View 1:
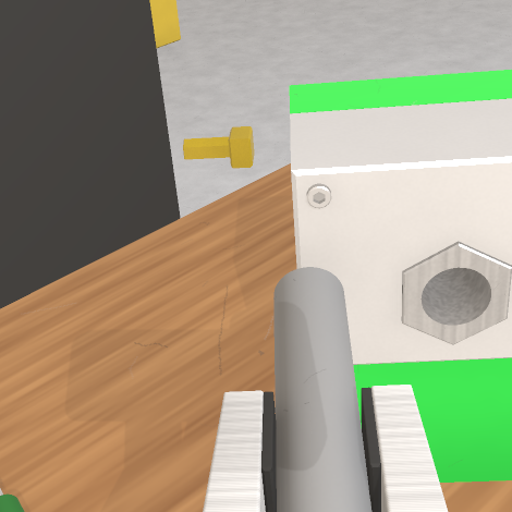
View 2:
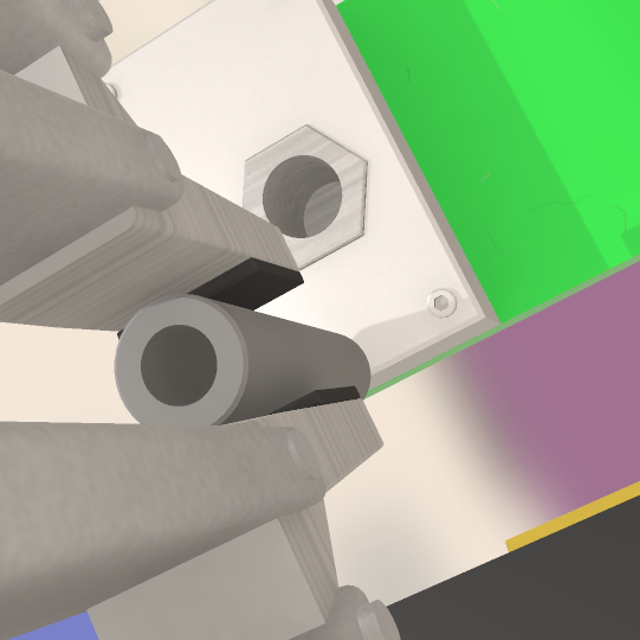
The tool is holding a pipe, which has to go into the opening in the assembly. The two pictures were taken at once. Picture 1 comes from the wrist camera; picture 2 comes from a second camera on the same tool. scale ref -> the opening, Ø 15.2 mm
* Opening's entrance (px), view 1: x=456, y=297
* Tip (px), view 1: x=308, y=296
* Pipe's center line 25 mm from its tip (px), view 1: x=314, y=374
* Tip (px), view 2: x=327, y=375
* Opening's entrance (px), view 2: x=301, y=196
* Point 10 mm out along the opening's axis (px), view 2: x=285, y=187
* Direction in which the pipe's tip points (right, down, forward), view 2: [0.26, 0.06, 0.96]
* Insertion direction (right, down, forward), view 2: [0.29, 0.03, 0.96]
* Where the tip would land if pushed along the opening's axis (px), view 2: x=340, y=375
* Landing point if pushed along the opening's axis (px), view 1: x=307, y=273

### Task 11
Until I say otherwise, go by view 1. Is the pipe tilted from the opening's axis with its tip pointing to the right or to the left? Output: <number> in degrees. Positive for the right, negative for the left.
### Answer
0

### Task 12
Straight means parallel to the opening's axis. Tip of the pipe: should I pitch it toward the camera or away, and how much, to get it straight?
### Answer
Away, 3°

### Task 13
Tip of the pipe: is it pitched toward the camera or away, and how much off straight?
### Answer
Toward, 3°

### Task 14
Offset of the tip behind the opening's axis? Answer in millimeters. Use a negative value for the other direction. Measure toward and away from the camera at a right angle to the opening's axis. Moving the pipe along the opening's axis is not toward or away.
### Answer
-13

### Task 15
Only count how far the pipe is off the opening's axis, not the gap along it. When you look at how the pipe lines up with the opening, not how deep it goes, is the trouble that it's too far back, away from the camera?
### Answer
No

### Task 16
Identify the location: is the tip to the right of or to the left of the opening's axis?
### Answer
Left

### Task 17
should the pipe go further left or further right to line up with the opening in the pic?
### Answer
further right
